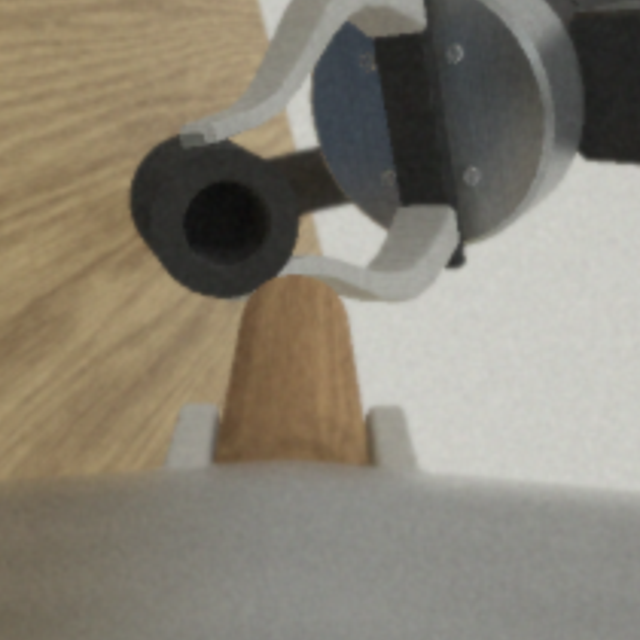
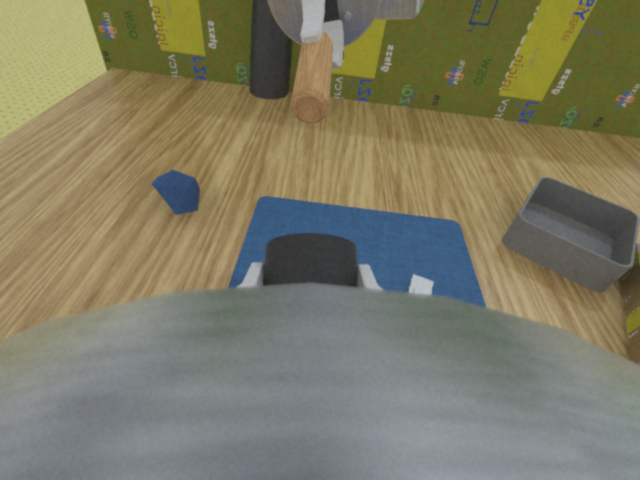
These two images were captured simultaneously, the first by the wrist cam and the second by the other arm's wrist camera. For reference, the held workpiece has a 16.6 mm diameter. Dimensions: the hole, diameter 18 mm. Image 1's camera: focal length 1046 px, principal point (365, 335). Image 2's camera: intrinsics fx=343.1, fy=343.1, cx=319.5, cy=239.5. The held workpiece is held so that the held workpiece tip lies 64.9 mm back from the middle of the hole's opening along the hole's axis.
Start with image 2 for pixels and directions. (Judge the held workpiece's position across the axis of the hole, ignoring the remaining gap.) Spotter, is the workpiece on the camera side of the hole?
No

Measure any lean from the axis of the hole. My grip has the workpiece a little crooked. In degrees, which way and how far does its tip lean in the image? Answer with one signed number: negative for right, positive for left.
3.3°

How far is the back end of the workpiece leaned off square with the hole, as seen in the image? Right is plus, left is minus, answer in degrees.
3.3°

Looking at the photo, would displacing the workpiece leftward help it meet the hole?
No

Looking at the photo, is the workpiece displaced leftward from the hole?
Yes

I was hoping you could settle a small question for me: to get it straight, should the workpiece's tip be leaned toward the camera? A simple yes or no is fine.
No

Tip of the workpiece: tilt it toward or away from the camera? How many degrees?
Away, 16.1°
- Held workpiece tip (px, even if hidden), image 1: (294, 323)
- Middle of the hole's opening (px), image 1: (226, 224)
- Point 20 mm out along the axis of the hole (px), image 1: (249, 244)
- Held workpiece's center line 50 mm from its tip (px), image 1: (292, 456)
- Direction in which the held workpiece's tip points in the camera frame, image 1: [-0.06, -0.30, 0.95]
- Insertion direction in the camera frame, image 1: [-0.34, -0.28, 0.90]
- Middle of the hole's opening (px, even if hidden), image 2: (311, 249)
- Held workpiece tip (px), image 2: (309, 109)
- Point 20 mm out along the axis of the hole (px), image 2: (312, 198)
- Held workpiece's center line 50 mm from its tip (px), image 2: (316, 53)
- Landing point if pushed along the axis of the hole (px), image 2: (305, 253)
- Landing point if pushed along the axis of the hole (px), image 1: (208, 239)
